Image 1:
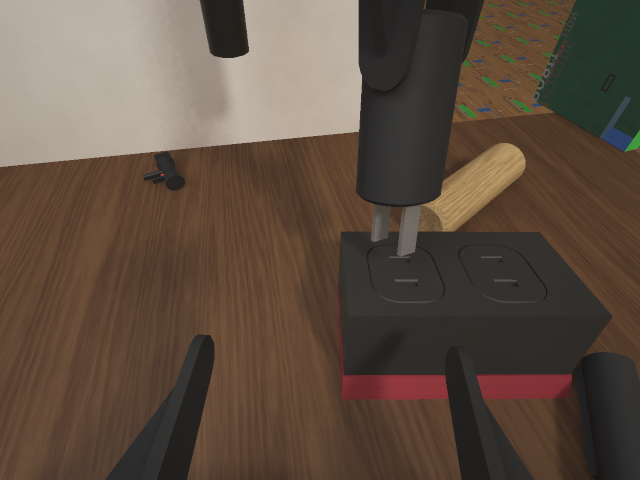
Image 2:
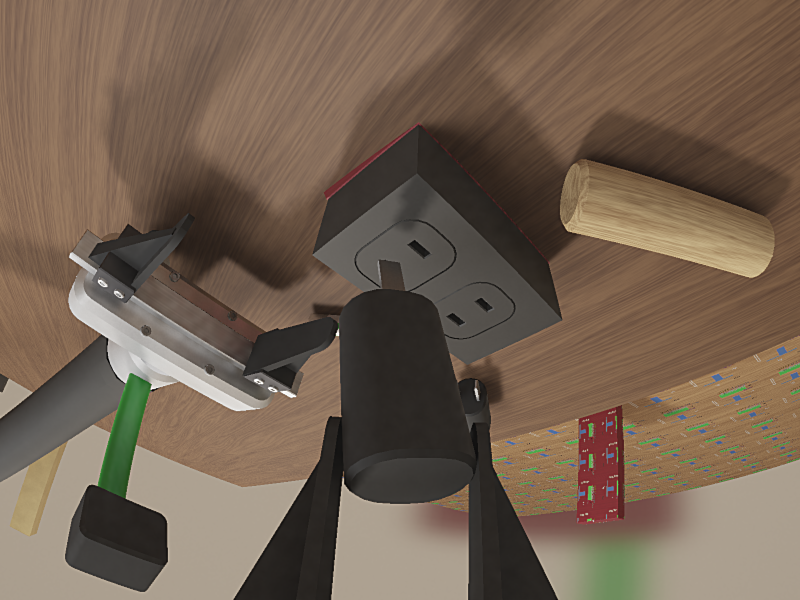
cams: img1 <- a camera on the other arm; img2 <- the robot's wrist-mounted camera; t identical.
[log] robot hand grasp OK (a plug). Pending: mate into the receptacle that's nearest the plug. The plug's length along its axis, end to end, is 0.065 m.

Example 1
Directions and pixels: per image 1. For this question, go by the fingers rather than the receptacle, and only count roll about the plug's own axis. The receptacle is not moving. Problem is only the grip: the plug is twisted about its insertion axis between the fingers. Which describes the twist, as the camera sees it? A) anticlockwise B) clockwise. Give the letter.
B
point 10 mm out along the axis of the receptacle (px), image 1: (408, 248)
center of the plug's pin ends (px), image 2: (383, 279)
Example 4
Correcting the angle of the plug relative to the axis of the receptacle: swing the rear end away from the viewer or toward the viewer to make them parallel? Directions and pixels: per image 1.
toward
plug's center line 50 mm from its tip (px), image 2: (403, 421)
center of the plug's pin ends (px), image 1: (392, 247)
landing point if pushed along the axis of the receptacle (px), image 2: (386, 251)
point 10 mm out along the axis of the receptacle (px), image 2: (403, 281)
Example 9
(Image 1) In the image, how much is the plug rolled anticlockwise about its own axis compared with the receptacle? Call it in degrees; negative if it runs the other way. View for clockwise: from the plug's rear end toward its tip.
32
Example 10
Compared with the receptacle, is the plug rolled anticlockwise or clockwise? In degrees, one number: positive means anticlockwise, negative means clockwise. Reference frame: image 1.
32
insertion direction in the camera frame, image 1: [-0.01, 0.80, 0.60]
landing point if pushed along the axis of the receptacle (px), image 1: (387, 274)
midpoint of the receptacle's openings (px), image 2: (404, 259)
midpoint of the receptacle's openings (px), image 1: (403, 270)
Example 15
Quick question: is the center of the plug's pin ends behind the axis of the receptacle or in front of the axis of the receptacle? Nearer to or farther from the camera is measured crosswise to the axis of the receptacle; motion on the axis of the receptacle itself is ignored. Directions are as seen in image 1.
in front
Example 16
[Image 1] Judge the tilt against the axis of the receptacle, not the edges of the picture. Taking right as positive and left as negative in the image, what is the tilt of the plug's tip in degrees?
3°
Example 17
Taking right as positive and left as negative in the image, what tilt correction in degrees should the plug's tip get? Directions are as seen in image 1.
-3°
